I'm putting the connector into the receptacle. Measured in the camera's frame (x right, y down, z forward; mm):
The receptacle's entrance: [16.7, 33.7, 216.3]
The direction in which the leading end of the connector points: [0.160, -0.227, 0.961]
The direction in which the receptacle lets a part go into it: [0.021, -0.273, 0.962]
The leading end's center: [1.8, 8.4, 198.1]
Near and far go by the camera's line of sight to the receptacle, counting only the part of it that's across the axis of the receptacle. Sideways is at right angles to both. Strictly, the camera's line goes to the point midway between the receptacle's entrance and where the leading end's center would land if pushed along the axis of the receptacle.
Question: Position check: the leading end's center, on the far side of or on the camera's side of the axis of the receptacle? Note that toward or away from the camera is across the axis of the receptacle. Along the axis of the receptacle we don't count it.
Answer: Camera's side
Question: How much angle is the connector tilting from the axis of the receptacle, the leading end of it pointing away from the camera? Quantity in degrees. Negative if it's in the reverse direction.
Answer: 3
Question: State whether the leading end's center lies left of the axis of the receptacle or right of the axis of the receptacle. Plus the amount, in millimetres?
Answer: Left, 12.8 mm
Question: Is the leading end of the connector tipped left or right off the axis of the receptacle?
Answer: Right
